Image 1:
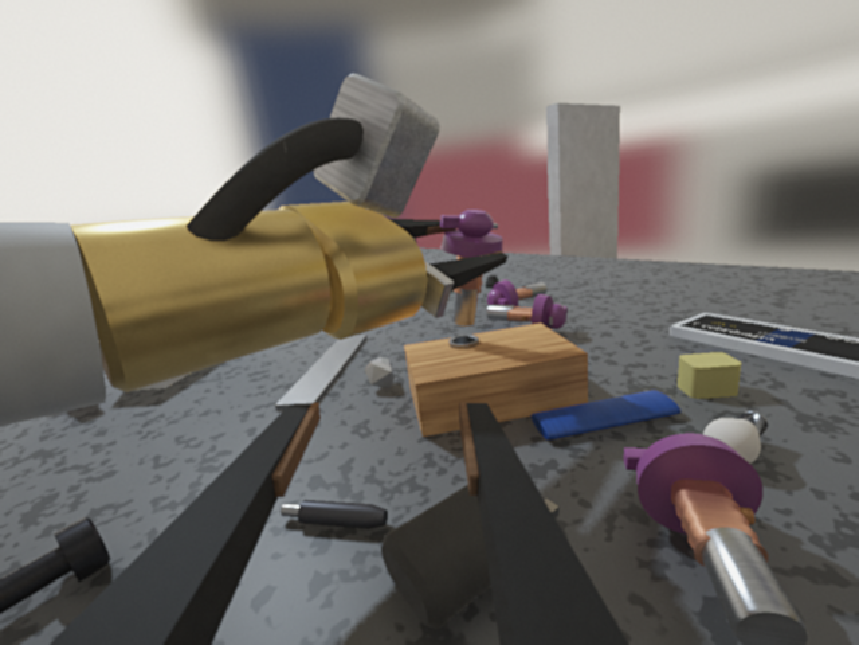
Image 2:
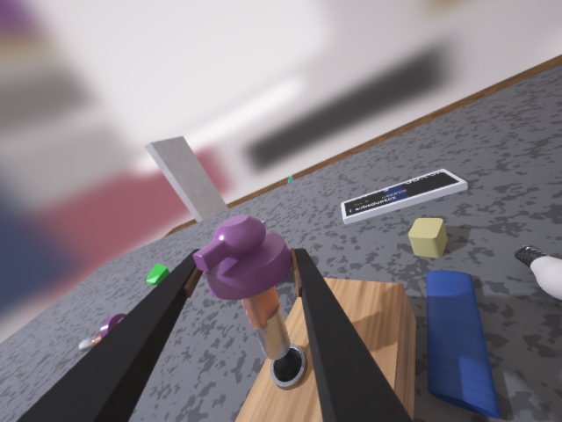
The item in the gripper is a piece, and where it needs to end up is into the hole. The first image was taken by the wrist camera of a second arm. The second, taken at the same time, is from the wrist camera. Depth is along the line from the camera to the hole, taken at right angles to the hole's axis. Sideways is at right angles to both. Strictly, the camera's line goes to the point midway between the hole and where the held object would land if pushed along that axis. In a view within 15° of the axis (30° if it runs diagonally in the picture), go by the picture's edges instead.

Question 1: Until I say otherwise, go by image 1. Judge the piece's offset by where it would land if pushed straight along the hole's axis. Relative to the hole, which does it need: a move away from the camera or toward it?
toward
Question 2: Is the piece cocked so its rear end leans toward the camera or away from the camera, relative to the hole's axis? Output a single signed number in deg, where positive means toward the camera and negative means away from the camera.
7
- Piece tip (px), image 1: [463, 321]
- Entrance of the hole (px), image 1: [463, 339]
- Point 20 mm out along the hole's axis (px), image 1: [461, 312]
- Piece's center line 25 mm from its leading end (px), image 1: [467, 288]
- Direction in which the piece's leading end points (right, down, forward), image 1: [-0.07, 0.91, 0.41]
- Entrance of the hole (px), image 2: [287, 363]
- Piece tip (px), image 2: [276, 346]
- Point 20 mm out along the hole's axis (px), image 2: [270, 340]
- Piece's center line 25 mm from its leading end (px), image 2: [264, 310]
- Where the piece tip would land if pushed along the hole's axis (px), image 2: [286, 360]
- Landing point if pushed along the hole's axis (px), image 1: [465, 338]
